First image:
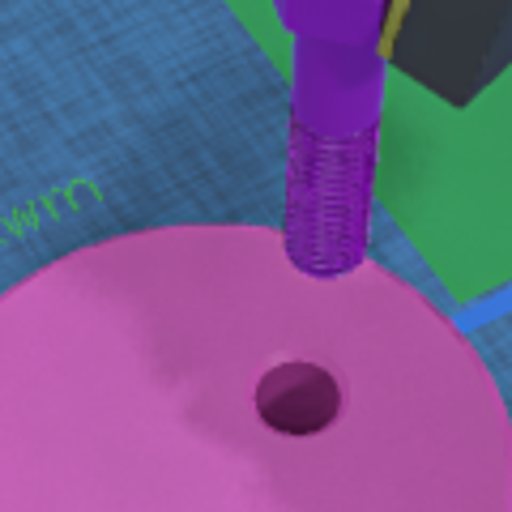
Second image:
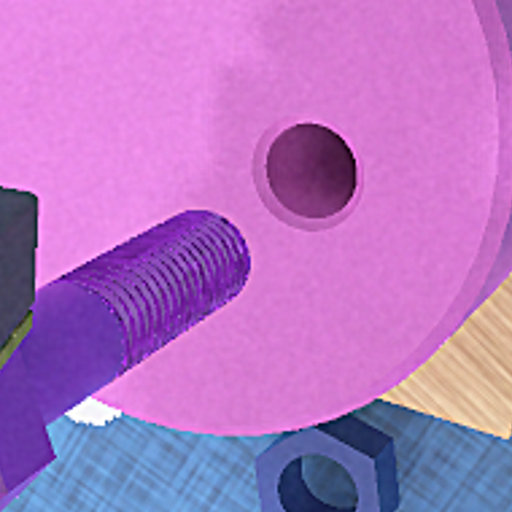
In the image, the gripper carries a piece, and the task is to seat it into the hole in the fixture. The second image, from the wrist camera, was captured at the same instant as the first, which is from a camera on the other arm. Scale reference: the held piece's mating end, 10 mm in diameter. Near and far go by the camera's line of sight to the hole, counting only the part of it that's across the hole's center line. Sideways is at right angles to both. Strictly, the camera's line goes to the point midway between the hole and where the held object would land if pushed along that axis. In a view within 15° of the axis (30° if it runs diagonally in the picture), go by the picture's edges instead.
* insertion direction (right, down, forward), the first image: [-0.04, 0.46, 0.89]
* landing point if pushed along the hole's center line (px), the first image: (319, 393)
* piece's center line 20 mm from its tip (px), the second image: (110, 314)
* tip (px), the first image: (325, 246)
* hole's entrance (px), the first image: (297, 392)
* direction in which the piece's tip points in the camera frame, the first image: [-0.07, 0.44, 0.90]
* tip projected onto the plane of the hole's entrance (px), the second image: (317, 195)
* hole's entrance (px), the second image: (307, 173)

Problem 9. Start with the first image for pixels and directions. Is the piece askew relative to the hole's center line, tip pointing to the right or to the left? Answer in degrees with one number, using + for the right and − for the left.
-1.3

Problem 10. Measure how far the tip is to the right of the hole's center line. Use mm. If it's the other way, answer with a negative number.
3

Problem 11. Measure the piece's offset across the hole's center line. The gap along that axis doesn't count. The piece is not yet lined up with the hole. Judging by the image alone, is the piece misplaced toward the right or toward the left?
Toward the right
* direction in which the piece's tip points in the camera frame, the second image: [0.22, -0.34, 0.91]
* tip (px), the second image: (206, 256)
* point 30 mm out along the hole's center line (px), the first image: (300, 259)
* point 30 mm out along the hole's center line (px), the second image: (204, 225)

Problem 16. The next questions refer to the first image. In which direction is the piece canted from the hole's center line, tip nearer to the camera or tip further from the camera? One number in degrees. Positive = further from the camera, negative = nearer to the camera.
1.4
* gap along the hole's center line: 33 mm

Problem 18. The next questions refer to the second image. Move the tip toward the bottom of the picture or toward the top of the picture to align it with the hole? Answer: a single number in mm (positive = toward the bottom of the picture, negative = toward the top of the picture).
-3

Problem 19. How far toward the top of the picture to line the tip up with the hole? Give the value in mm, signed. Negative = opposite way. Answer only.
3
